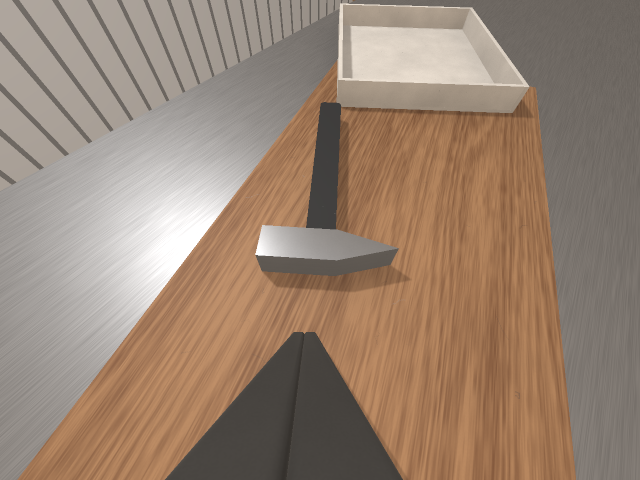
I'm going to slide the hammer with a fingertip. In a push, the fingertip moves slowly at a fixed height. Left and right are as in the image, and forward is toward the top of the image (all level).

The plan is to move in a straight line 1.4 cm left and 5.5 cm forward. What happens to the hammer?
It slides, and turns clockwise by about 20° (seen from above).
